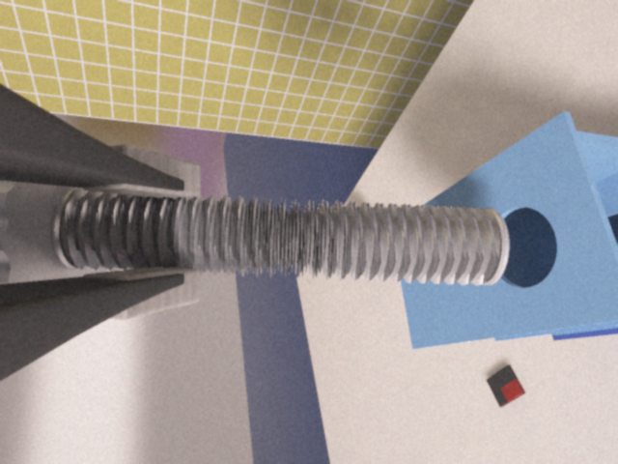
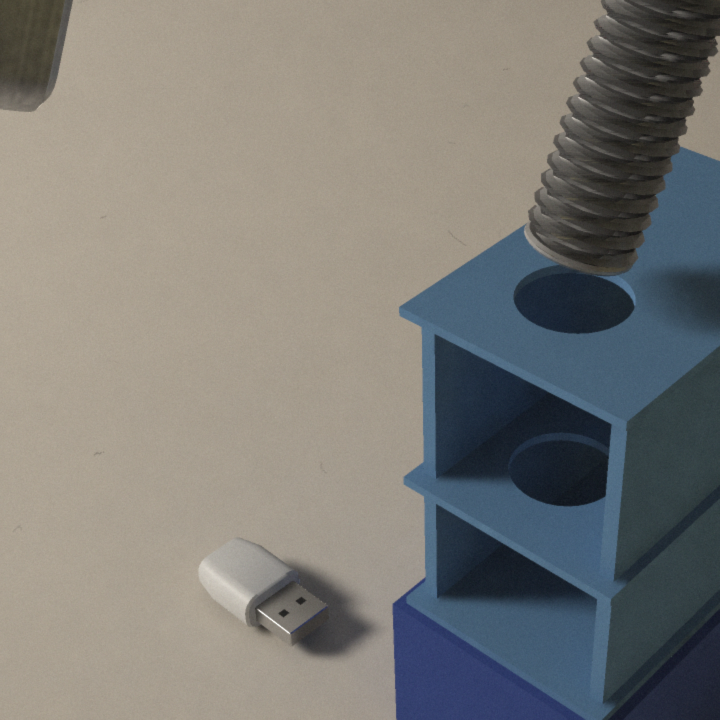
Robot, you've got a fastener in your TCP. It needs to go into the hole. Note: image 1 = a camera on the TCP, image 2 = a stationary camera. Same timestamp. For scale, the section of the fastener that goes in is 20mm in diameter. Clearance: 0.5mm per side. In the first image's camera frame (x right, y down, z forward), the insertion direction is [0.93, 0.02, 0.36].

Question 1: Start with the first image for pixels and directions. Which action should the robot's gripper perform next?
Tilt the fastener's rear end 18° toward the camera, pivoting on its tip. Then push it straight in.
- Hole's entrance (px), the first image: (519, 247)
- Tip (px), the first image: (489, 246)
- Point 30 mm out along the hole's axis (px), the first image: (423, 246)
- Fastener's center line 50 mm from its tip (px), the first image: (290, 238)
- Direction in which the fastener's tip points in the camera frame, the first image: [1.00, 0.04, 0.05]
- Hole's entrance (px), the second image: (574, 297)
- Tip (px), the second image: (577, 249)
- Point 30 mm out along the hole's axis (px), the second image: (583, 144)
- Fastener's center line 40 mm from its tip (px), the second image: (659, 25)
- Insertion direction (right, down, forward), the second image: [0.04, 0.80, 0.60]
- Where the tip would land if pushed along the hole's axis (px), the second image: (574, 297)
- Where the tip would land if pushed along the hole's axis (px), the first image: (519, 247)
